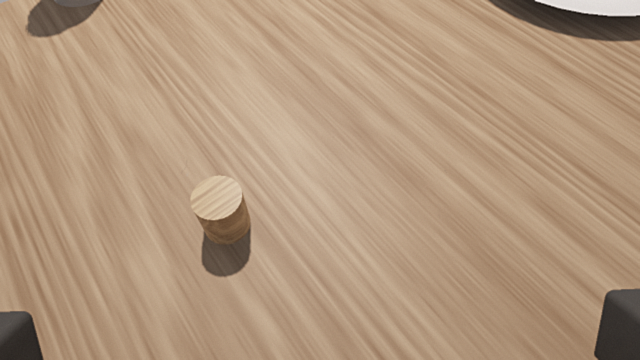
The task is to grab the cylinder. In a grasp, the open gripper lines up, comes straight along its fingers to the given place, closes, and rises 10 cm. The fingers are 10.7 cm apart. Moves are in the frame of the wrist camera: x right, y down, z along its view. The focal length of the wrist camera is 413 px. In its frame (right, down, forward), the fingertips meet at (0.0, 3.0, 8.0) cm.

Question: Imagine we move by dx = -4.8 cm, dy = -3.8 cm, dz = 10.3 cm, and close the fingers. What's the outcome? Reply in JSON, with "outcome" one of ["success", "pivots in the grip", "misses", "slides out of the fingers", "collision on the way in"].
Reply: {"outcome": "misses"}
